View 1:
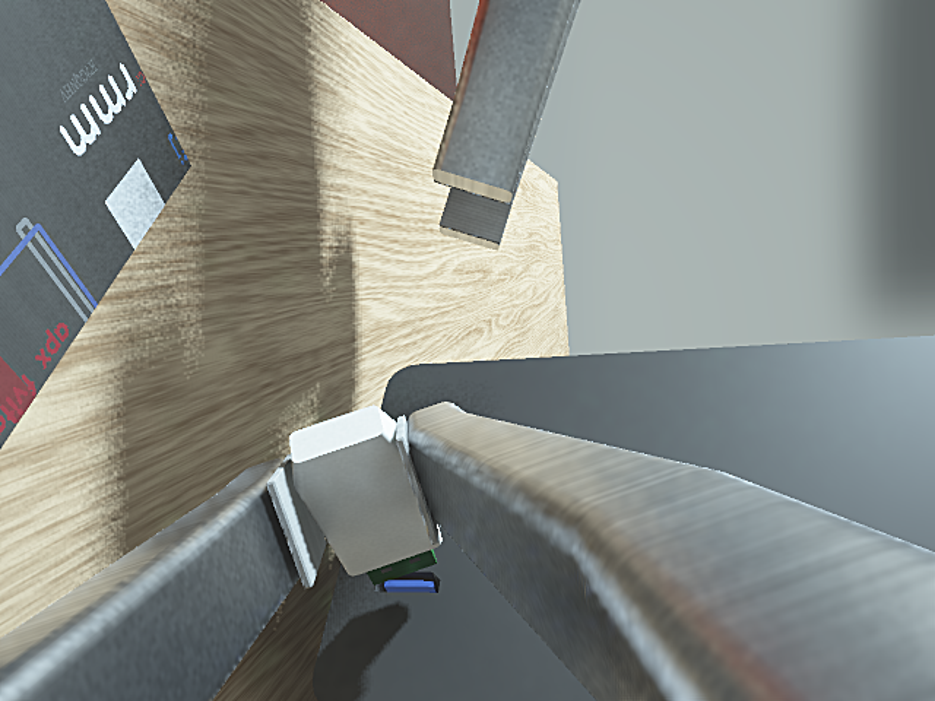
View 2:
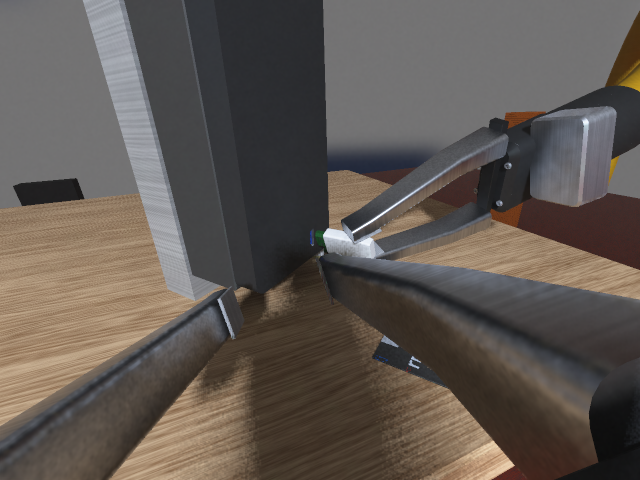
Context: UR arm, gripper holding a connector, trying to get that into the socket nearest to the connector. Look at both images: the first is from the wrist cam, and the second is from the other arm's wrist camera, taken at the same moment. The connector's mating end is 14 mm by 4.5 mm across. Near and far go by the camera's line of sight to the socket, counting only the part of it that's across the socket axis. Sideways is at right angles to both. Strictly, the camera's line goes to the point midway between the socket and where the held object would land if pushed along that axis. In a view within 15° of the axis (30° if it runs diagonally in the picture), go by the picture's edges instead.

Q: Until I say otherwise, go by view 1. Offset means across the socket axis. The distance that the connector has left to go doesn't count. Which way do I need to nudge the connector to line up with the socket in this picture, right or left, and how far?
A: Left, 0.7 mm
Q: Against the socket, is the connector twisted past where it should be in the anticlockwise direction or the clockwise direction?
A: anticlockwise
